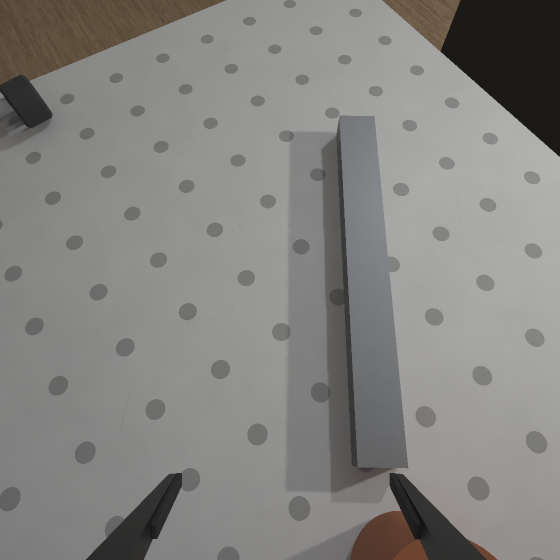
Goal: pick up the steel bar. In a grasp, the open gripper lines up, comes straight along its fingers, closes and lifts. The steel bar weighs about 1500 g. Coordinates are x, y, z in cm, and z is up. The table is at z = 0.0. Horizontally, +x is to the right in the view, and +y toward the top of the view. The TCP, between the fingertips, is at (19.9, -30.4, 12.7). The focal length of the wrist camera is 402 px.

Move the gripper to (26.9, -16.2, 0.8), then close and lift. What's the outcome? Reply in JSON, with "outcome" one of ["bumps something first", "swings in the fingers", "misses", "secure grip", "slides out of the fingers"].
{"outcome": "secure grip"}
